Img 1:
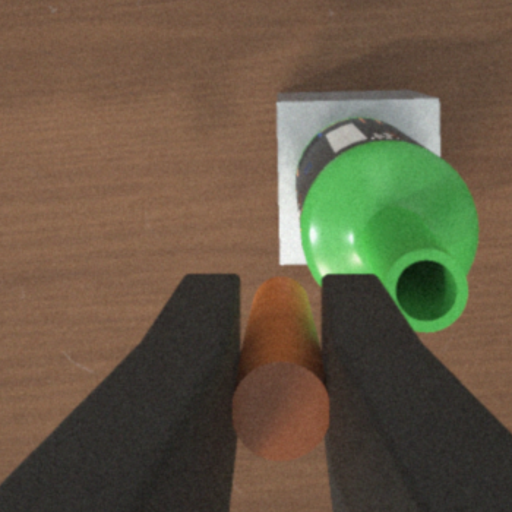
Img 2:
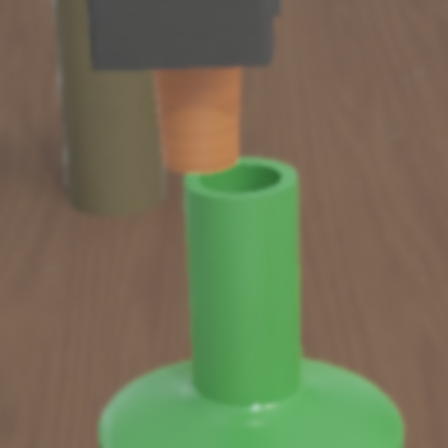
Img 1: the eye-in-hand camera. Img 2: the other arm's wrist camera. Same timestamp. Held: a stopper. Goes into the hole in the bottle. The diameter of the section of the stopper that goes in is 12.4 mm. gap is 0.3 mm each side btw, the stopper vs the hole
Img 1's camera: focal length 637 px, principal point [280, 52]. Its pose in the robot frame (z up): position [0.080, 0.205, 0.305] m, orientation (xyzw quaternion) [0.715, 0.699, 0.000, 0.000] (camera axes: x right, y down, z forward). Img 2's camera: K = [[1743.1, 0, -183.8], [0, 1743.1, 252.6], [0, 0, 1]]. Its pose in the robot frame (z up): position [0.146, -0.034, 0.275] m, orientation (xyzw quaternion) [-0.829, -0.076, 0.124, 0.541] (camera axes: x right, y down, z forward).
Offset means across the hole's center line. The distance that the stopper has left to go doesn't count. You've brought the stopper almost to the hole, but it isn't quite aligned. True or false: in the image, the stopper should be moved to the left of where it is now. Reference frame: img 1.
False
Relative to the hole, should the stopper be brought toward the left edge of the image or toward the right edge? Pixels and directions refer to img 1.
It should be brought toward the right edge.
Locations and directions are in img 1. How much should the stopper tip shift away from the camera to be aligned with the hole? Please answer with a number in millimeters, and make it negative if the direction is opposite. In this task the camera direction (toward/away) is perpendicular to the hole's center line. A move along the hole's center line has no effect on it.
12.1
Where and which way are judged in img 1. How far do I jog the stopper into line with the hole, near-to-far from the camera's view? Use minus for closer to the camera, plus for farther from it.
+12.1 mm
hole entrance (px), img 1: [426, 290]
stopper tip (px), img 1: [280, 303]
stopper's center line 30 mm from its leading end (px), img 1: [280, 387]
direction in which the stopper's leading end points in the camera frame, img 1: [0.00, 0.00, 1.00]
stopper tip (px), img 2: [200, 160]
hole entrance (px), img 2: [240, 178]
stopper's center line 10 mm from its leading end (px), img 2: [197, 93]
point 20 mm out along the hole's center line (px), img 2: [236, 59]
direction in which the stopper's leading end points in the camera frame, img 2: [0.12, 0.91, 0.38]
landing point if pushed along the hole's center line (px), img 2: [204, 255]
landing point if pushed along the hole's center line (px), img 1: [280, 276]
